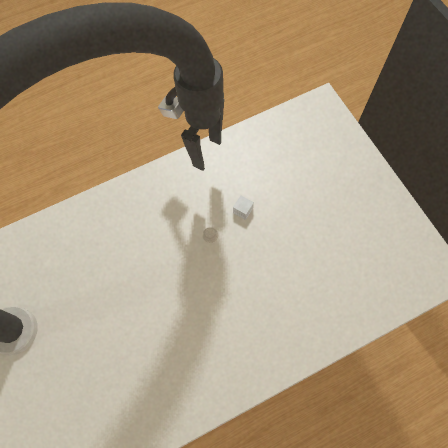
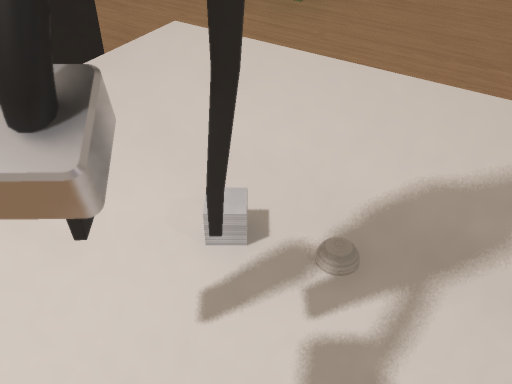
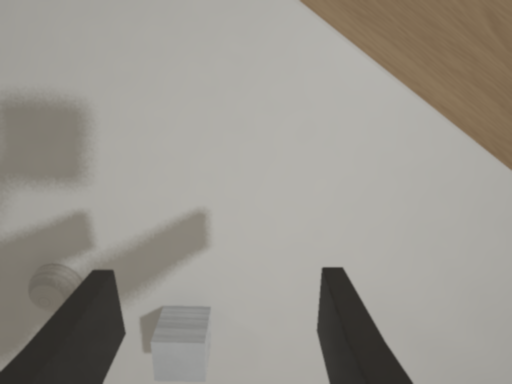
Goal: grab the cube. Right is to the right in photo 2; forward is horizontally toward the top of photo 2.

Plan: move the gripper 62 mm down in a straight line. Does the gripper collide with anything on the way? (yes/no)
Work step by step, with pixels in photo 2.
Path of the gripper's tip: (151, 222) to (164, 303)
Height above the table: 98 mm to 36 mm
Nothing is in the way.
Answer: no
